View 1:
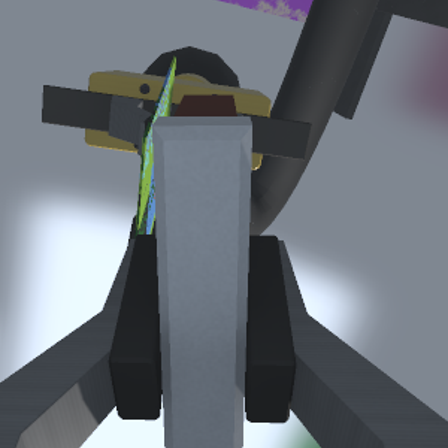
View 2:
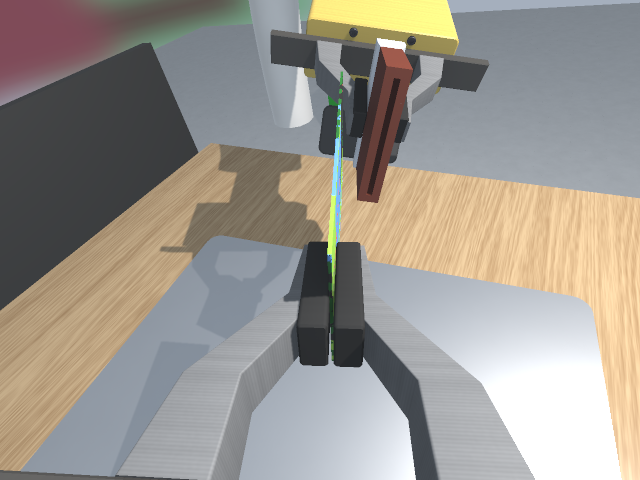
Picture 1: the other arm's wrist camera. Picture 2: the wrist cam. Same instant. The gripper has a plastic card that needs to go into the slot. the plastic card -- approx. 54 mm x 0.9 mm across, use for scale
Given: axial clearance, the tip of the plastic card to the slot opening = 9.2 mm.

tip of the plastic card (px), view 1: x=136, y=235
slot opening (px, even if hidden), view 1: x=208, y=232
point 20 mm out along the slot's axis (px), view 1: x=210, y=205
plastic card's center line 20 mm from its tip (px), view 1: x=146, y=200
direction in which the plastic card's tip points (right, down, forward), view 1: [-0.05, 0.50, -0.86]
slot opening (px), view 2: x=381, y=143
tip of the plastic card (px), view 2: x=341, y=136
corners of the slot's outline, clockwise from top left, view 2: x=393, y=78, x=400, y=78, x=371, y=195, x=366, y=194
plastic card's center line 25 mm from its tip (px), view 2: x=339, y=173
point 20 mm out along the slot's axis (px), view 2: x=385, y=164
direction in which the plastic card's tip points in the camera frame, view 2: [0.07, -0.75, 0.66]
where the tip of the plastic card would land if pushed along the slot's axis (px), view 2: x=341, y=127
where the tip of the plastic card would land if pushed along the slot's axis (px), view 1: x=131, y=250

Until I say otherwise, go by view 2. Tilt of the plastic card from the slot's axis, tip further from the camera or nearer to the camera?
nearer

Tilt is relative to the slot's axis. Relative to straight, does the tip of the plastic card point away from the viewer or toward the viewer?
toward

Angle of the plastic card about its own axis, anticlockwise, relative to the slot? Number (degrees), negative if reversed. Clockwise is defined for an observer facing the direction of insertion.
8.3

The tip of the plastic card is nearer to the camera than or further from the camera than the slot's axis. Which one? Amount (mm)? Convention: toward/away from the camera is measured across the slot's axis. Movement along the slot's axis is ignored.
nearer, 9.4 mm

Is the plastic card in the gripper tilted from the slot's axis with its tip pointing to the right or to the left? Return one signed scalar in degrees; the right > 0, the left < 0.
1.8

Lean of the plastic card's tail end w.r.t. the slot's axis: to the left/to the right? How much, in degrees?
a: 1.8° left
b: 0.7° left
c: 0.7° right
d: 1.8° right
a

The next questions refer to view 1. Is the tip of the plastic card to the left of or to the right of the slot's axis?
left
